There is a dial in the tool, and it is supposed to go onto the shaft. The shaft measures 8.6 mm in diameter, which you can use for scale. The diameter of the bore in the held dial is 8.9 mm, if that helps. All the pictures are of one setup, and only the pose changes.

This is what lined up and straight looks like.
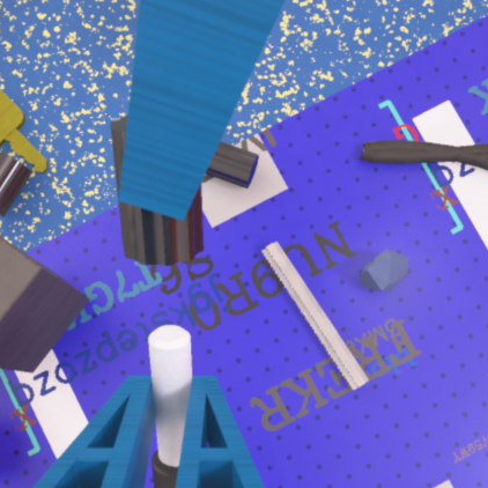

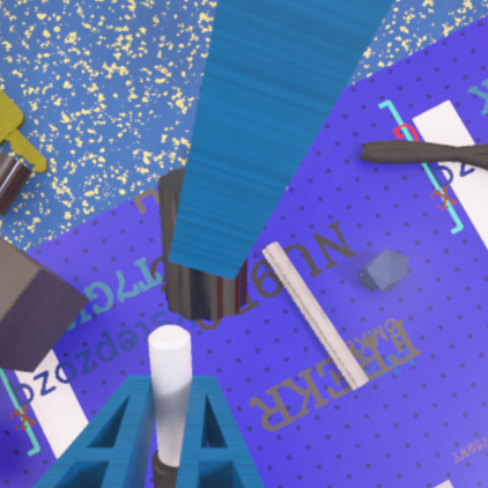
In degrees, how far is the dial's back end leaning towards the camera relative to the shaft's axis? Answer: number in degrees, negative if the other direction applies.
0
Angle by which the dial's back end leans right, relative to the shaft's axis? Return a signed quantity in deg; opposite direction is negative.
0
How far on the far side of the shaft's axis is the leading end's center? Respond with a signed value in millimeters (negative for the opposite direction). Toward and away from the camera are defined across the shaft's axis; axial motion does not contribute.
-7.5

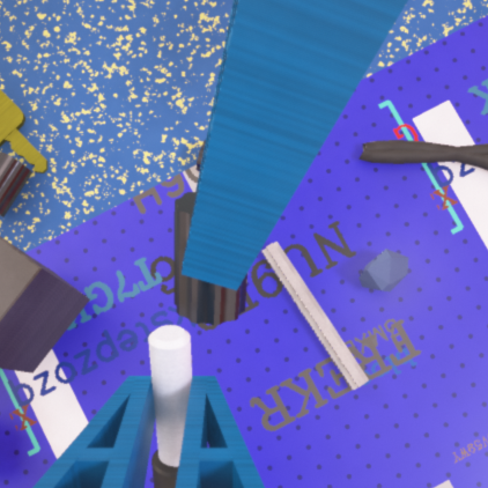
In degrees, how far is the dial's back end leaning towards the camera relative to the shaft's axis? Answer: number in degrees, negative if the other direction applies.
1
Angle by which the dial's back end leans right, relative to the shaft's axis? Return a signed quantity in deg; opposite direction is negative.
3
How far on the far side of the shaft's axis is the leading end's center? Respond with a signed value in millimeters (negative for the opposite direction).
8.1

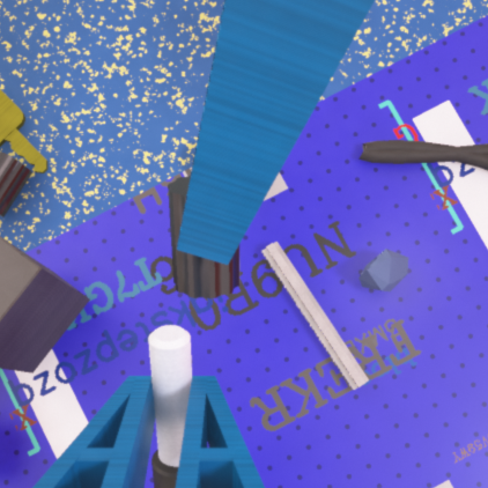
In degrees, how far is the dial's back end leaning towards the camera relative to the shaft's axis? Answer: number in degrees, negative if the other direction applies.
0
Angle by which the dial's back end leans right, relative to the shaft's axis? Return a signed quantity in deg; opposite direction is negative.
0
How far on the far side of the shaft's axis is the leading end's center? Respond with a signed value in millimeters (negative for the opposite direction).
20.6
